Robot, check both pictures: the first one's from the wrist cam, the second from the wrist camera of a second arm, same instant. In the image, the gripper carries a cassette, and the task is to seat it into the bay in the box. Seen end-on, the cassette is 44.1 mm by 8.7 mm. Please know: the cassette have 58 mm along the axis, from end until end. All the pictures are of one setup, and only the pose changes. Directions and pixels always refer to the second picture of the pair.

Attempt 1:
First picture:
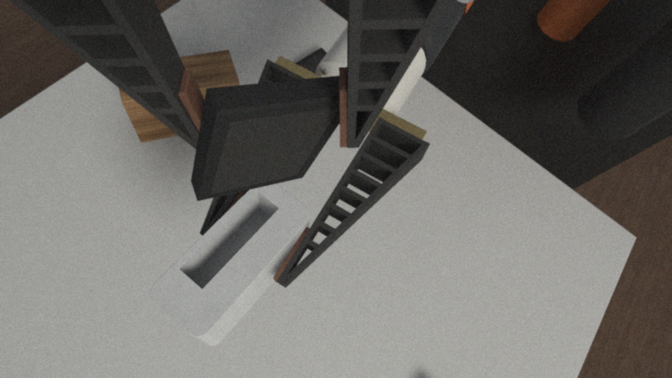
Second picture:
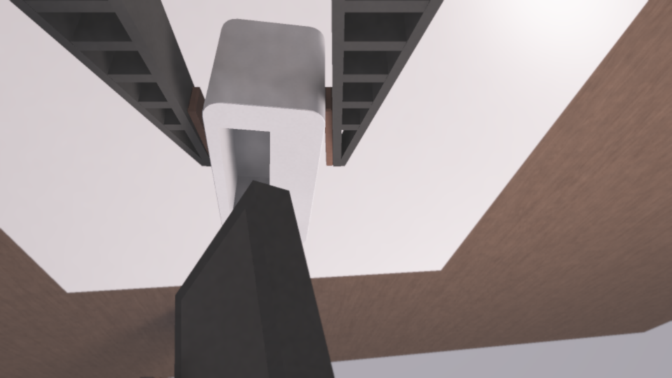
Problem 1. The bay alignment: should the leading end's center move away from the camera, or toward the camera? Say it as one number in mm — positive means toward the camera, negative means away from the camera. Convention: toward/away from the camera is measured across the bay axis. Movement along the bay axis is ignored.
-16.5
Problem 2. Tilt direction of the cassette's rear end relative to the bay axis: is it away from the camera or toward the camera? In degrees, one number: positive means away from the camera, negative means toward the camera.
-11
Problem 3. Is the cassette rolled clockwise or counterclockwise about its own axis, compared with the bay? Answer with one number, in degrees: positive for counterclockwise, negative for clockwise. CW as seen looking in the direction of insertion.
-28
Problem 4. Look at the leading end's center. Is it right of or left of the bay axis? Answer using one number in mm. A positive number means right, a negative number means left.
-3.3
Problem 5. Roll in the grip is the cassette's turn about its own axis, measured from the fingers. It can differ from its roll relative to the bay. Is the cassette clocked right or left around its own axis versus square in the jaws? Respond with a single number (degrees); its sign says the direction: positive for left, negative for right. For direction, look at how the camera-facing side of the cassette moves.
23
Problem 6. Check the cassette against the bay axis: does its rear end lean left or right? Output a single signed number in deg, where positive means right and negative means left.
11
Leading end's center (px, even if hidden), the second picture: [226, 244]
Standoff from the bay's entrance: 30.1 mm

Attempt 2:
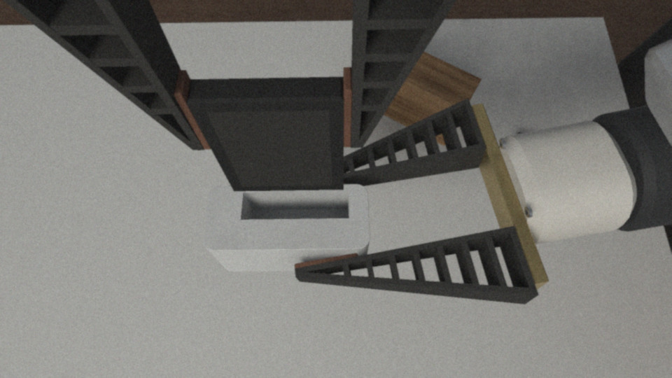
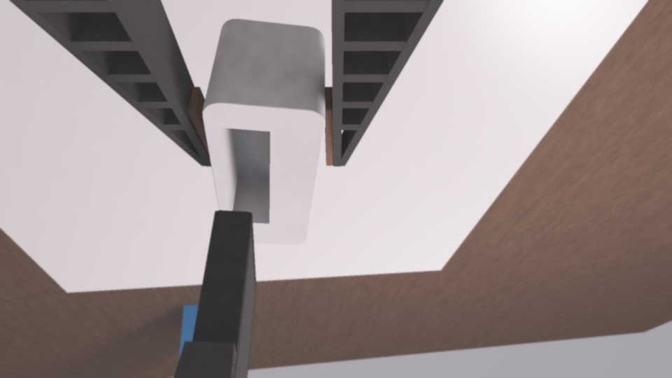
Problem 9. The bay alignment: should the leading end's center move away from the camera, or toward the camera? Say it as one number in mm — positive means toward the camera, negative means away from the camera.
0.0
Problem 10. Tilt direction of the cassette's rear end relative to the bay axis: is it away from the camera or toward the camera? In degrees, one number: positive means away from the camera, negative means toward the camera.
0
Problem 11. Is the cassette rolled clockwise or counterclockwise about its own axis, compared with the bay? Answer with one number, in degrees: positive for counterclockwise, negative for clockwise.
0
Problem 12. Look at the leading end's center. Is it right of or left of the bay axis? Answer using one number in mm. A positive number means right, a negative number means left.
0.0
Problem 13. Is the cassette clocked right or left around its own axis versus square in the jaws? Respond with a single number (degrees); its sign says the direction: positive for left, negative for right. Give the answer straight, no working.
0
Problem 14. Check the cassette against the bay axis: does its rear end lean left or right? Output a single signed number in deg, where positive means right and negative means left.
0
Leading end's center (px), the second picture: [239, 250]
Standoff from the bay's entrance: 23.3 mm

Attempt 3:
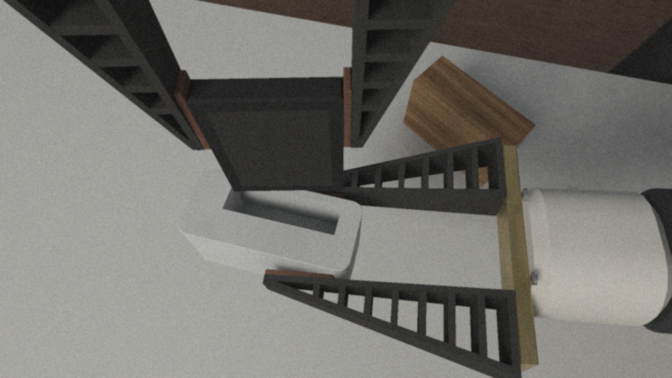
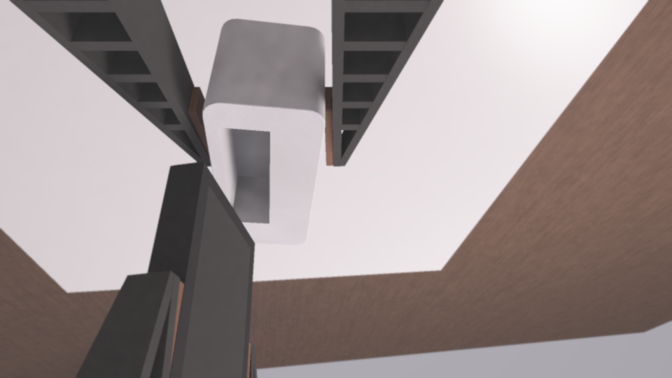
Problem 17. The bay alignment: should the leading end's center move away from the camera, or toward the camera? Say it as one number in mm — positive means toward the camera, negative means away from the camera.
-1.1
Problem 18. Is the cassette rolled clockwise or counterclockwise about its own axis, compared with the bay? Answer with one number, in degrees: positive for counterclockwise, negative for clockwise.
15
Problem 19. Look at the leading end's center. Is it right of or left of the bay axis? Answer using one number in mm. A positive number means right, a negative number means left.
-7.3
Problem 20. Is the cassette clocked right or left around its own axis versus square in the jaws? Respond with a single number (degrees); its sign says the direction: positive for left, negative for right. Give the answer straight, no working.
0
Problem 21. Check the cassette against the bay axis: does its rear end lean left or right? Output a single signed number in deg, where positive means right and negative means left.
2
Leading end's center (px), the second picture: [219, 207]
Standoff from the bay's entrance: 10.8 mm

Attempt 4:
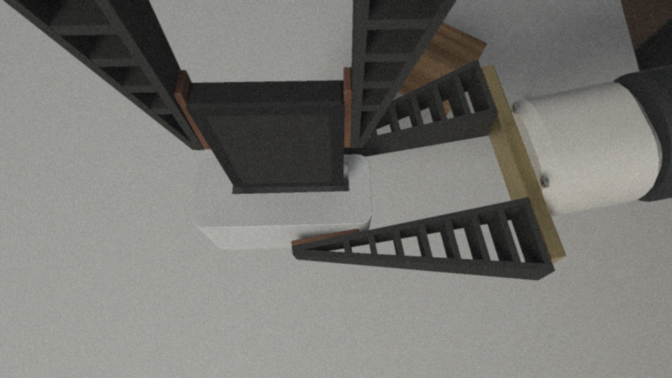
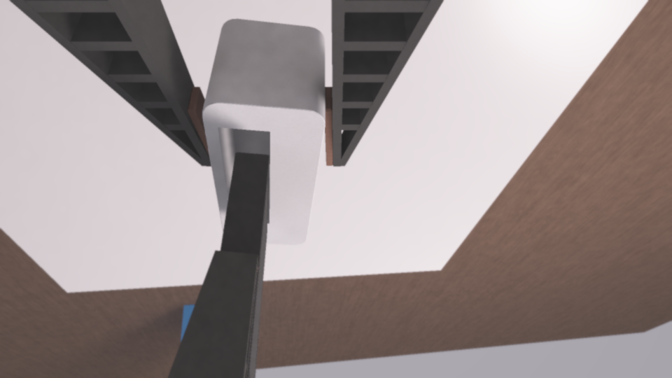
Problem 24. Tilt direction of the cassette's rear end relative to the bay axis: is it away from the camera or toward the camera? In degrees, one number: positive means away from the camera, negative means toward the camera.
0
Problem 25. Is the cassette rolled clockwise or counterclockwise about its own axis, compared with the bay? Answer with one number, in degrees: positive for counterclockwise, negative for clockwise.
-1
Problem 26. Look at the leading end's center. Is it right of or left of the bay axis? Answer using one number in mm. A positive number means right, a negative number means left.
2.3
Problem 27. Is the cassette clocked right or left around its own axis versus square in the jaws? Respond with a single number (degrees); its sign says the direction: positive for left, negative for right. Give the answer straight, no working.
0
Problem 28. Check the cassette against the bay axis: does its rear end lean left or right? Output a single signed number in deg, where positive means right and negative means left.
0
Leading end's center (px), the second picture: [253, 197]
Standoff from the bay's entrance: 5.1 mm

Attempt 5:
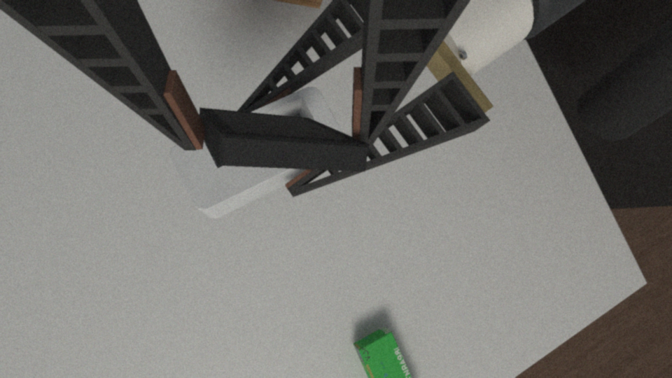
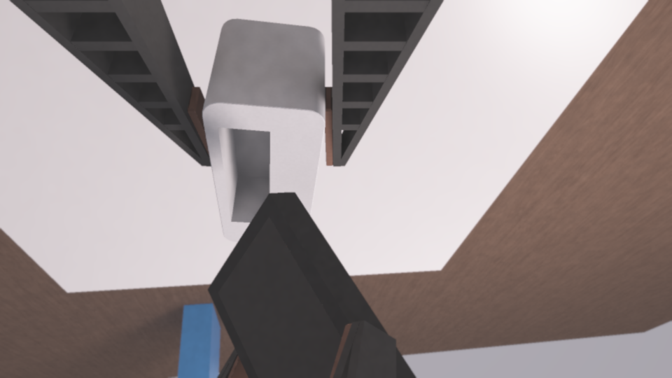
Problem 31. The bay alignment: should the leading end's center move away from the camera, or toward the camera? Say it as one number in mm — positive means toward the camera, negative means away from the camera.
2.6
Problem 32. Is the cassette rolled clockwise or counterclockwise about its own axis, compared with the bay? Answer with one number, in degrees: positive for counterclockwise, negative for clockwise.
-29
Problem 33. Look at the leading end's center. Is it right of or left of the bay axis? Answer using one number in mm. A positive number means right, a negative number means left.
1.9
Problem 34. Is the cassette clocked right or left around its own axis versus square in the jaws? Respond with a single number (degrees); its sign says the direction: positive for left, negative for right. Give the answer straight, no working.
-9
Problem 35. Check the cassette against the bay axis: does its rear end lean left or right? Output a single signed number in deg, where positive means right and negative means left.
30
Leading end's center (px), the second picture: [246, 241]
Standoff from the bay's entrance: 19.0 mm
